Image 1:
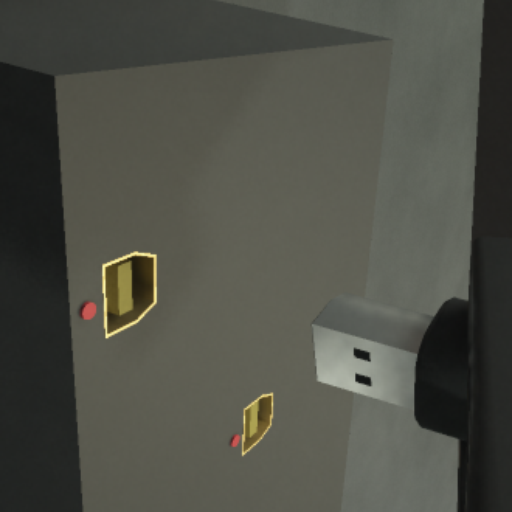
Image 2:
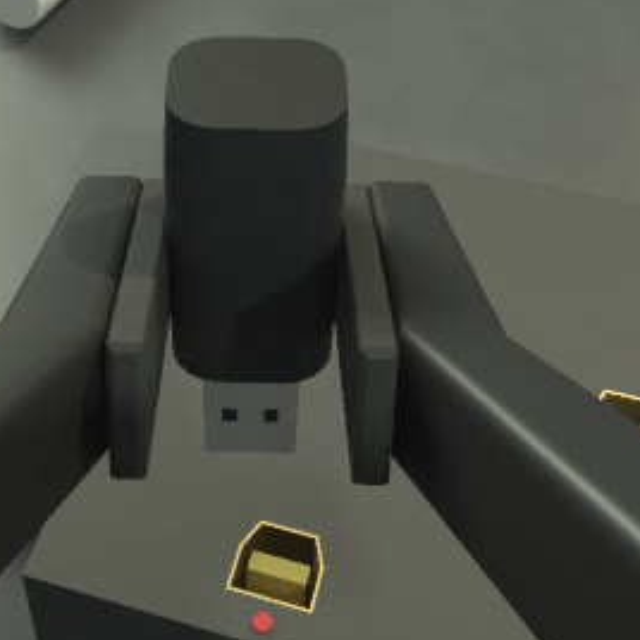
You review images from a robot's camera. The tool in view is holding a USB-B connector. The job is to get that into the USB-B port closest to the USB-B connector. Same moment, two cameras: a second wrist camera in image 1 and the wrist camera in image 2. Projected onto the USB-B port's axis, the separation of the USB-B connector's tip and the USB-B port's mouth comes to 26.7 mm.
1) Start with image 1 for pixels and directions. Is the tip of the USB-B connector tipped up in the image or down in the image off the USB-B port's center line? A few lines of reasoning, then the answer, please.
Tip at [329, 331]
10 mm back along its center line: [415, 356]
If it were straight, that would be at [414, 359]
The difference has a component of 3.2 px up in the image
At about 9.61 px/mm, that's 3.2 / 9.61 = 0.3 mm
Its tail end leans asin(0.3 / 10) = 2° that way, so its tip points down in the image
Answer: Down

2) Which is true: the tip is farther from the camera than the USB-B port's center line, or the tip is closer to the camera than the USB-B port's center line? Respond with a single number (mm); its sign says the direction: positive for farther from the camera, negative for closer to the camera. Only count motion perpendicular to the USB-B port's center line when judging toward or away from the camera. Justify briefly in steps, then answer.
Image 1: tip at [329, 331], USB-B port at [130, 290]
Image 2: tip at [250, 419], USB-B port at [279, 563]
Let g be the gap along the axis, d the offset away from image 1's camera, and s the offset downward in image 1
s ≈ -2.5 mm
In image 1 it looks 19.7 mm out along the axis: 0.8 g + 0.6 d + 0.01 s = 19.7
In image 2 it looks -3.6 mm across the axis (right is positive): 0.68 d + 0.74 s = -3.6
Solving: g = 26.6 mm, d = -2.6 mm
Answer: -2.6

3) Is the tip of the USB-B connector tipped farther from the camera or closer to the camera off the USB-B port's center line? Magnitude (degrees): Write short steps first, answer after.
If it were straight, the USB-B connector would be seen about 66° from end-on
It's seen about 67° from end-on
Its tail end leans 67 - 66 = 1° farther from the camera, so its tip points closer to the camera
Answer: 1° closer

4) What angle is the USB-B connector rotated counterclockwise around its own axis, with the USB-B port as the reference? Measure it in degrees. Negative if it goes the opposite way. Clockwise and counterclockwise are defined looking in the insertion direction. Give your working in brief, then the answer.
Across its tip, its midline runs from [326, 302] to [331, 358]
Matched to the USB-B port, that would run from [331, 297] to [326, 363]
So it's rolled about 15° counterclockwise
Answer: 15

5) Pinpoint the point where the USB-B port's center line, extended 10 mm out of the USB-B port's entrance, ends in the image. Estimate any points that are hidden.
[202, 314]

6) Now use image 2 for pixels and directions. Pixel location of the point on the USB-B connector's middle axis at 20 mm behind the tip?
[253, 270]

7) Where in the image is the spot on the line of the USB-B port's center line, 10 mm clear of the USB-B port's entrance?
[282, 515]

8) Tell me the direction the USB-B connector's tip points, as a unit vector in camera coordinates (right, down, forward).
[-0.01, 0.75, 0.66]

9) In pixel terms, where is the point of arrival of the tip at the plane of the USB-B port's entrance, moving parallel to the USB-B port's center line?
[245, 562]

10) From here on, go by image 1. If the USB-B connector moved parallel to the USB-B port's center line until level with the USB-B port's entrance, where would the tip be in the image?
[124, 265]

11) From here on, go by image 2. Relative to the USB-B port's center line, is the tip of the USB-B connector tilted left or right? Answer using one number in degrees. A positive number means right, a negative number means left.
1
